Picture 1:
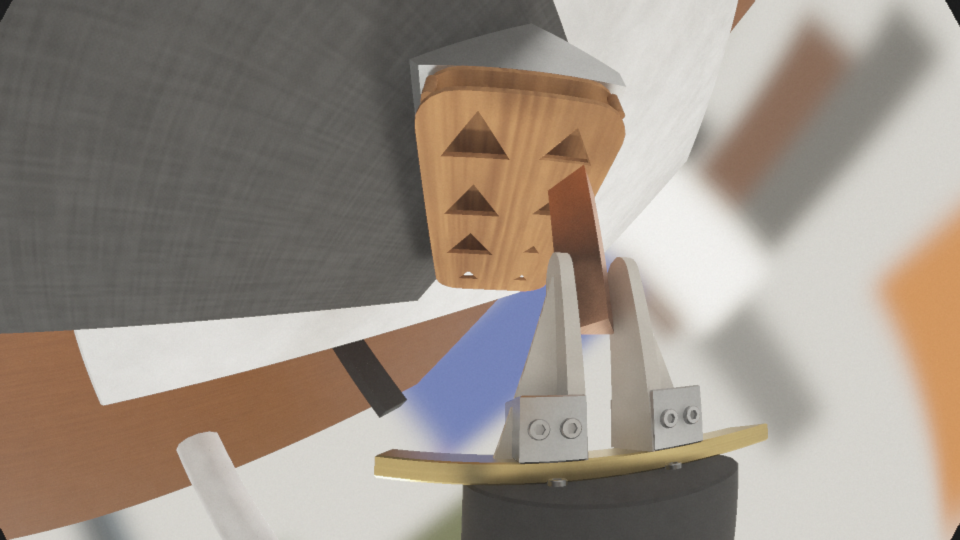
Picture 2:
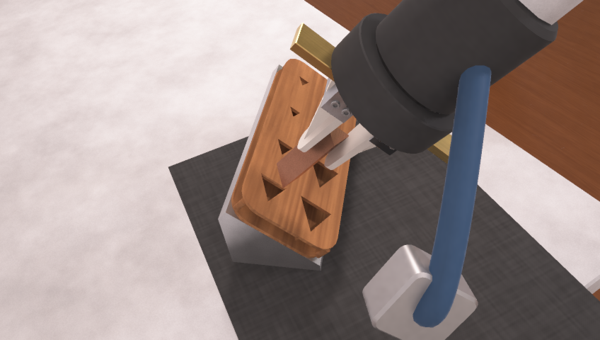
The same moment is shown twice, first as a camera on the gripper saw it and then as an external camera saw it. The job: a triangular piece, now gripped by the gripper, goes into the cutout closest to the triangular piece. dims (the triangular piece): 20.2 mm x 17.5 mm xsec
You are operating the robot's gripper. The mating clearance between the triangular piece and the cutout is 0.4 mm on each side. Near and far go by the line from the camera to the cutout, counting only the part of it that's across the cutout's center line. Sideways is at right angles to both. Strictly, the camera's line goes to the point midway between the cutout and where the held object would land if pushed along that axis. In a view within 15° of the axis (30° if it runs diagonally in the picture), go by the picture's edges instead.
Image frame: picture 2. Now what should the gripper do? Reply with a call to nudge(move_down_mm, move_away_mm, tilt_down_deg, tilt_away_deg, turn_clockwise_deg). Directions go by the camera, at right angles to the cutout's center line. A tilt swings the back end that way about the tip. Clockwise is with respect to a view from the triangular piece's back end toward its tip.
nudge(0.0, 0.0, 0, 0, 0)
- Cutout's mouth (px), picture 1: (569, 151)
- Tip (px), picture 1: (575, 184)
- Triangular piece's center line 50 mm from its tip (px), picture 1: (591, 304)
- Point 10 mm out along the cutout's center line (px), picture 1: (572, 168)
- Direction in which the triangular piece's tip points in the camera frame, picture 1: [0.03, -0.91, 0.42]
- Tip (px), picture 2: (286, 176)
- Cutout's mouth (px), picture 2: (272, 188)
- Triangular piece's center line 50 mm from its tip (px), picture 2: (328, 140)
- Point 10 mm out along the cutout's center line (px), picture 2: (279, 181)
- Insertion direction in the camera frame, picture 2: [-0.58, 0.48, 0.66]
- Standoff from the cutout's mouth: 18.5 mm
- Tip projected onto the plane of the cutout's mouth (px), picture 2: (272, 188)
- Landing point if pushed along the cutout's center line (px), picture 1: (569, 151)
